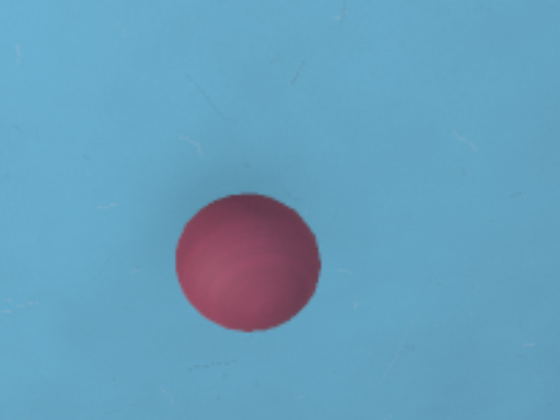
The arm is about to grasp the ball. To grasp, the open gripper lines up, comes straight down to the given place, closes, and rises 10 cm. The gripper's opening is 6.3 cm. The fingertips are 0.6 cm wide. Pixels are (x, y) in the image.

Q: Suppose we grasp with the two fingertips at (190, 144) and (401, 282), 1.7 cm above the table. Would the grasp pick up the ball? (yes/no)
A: no
